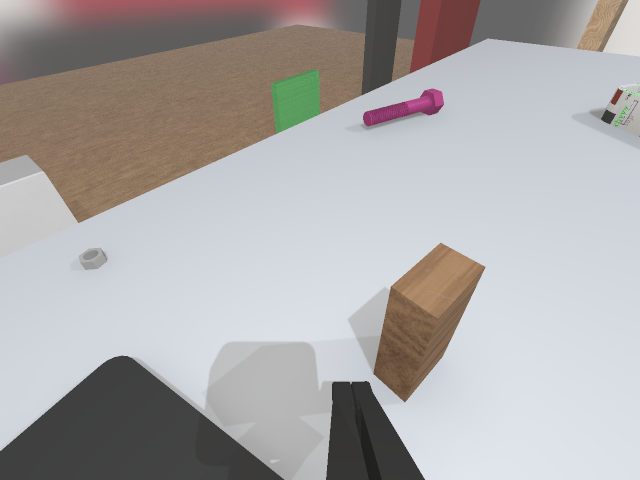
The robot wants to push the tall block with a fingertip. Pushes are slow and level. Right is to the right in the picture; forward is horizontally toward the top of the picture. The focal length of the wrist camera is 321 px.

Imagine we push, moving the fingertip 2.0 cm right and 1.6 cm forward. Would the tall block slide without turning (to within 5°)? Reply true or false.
true

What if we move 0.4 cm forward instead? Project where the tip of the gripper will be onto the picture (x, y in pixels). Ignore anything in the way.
(350, 389)
